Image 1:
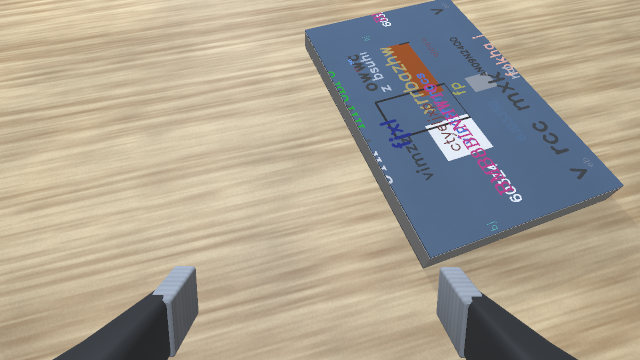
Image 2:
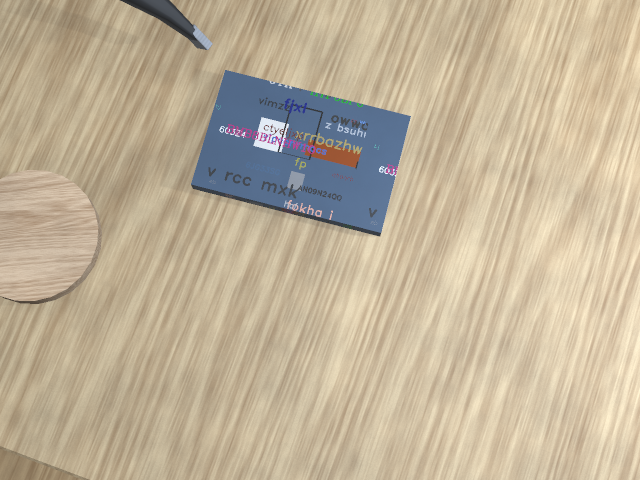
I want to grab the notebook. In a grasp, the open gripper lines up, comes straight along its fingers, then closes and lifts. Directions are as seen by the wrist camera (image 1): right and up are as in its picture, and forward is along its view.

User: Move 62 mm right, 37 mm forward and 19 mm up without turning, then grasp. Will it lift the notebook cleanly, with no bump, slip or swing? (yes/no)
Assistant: no

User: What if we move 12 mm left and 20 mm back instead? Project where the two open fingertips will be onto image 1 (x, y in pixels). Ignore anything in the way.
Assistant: (131, 310) and (415, 311)

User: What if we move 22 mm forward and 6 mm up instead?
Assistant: (215, 258) and (420, 259)

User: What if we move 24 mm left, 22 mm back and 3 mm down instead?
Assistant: (84, 326) and (375, 327)
